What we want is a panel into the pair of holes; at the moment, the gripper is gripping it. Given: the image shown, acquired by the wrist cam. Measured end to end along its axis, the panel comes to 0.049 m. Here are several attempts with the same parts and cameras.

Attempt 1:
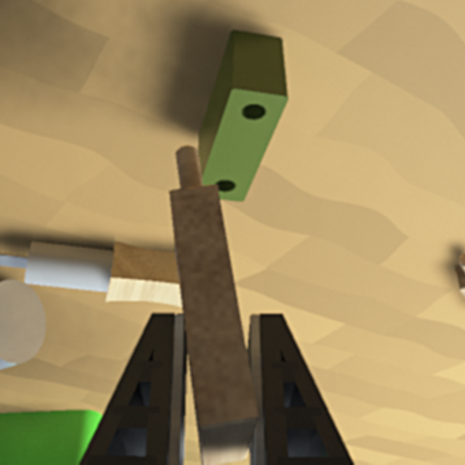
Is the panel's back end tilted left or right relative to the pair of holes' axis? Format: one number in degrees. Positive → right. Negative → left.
+9
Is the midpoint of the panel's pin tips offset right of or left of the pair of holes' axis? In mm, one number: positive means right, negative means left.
-11
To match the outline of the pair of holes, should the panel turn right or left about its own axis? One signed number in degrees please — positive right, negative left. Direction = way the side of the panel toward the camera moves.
+12
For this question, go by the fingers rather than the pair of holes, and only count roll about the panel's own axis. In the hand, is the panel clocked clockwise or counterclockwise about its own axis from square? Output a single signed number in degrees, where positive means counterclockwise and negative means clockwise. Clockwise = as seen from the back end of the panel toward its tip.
0
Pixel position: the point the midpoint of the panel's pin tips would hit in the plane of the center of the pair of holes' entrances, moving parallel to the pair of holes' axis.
[189, 141]

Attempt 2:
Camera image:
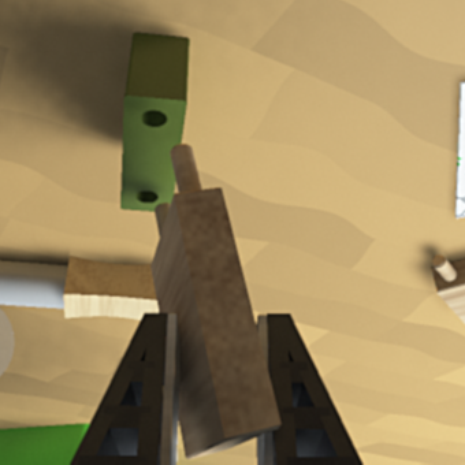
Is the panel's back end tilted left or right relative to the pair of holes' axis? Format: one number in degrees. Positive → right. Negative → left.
+14
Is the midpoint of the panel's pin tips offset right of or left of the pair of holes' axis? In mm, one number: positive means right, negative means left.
+4
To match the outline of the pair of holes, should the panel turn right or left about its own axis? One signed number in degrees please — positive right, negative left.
-2
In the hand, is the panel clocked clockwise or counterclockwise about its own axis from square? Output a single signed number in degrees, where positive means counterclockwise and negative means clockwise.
-11
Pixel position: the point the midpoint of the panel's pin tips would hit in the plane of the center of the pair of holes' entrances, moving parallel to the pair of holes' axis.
[172, 157]

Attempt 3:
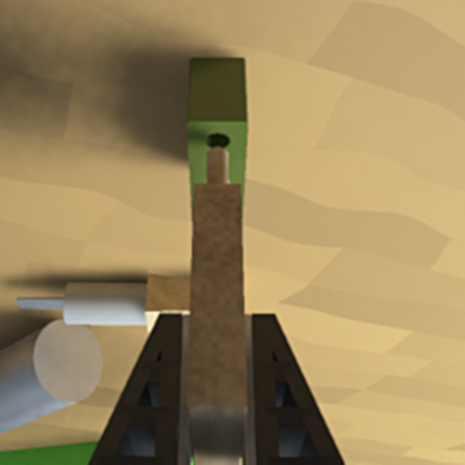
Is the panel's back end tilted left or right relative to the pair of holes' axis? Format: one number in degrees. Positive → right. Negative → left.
0
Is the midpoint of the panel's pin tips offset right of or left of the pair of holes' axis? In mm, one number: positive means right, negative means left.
0
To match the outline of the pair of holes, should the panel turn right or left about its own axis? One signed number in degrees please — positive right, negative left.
0
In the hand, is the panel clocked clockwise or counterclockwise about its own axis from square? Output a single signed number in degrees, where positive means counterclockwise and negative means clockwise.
0
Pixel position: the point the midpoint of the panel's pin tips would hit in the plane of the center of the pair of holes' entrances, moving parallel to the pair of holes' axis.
[217, 180]

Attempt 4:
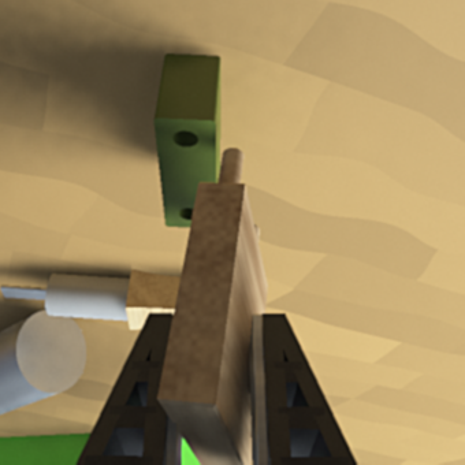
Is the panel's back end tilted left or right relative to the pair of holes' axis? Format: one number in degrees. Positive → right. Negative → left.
-4
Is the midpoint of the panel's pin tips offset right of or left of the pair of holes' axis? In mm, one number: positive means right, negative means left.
+12
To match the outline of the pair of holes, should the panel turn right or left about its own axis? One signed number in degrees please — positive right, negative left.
+9
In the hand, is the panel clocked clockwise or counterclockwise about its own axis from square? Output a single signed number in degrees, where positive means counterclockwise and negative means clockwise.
+9
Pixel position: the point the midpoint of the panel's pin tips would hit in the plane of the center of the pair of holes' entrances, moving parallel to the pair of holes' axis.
[243, 185]

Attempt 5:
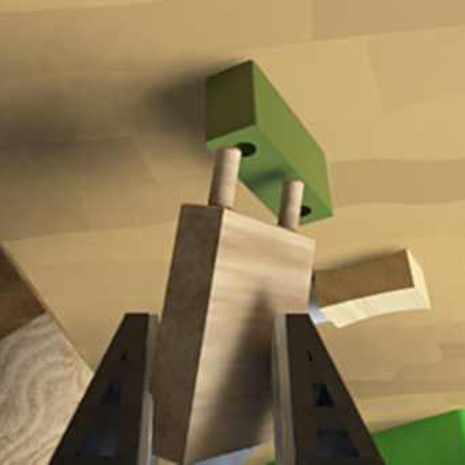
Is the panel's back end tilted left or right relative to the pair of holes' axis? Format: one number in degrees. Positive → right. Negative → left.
-12
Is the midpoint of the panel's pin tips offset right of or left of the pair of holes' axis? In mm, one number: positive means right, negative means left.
-2
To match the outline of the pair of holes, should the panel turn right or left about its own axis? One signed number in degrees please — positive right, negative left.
-1
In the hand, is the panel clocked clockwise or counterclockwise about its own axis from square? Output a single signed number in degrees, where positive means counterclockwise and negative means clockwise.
+31
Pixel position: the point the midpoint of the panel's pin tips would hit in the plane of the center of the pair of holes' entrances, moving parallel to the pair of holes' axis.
[262, 139]

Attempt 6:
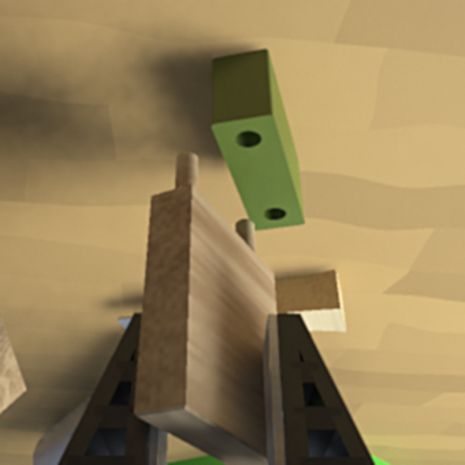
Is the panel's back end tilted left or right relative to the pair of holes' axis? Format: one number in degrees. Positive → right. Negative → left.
0
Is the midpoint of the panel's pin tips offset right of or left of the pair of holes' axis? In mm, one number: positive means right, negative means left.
-9
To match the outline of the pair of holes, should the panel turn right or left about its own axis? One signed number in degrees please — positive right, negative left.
+12
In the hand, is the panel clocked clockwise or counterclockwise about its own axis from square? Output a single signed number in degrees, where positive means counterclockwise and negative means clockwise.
+26
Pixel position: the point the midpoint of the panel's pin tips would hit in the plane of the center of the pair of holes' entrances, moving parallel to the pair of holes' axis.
[217, 190]

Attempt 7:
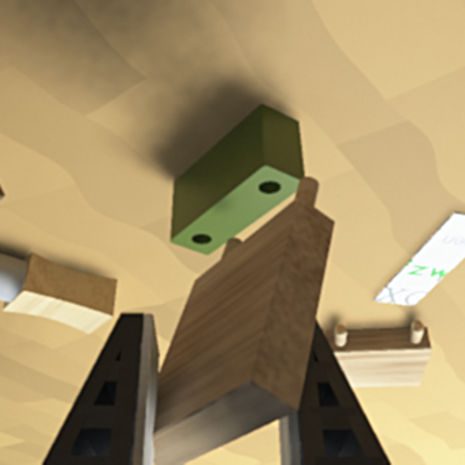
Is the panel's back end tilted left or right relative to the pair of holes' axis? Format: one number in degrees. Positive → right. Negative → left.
-15
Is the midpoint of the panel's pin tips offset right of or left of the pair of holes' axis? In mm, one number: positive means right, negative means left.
+8
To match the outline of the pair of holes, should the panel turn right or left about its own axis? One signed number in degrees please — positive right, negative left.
+3
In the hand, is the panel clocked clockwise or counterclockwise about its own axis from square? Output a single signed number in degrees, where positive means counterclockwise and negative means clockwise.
-33
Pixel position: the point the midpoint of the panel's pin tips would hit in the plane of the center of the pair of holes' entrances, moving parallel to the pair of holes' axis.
[269, 189]

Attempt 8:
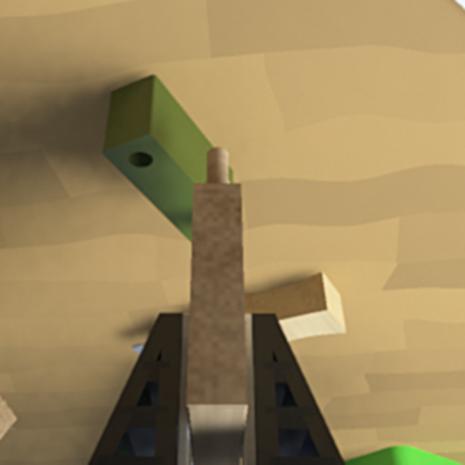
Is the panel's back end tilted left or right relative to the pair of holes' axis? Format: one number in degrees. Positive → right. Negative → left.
-1
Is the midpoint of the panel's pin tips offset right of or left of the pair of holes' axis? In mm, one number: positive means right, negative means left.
+9
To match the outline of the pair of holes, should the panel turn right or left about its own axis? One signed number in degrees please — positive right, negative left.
-28
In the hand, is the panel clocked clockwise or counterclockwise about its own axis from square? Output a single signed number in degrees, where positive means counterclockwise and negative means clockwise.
0
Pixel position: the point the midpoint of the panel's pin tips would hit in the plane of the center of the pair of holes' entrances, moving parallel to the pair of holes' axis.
[217, 178]
